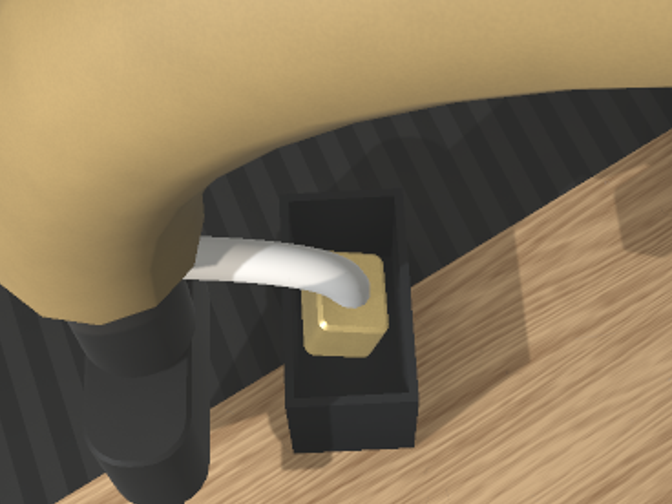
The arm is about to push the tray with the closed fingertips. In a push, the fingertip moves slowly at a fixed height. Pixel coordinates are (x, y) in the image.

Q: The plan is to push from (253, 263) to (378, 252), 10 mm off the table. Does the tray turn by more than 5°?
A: Yes.
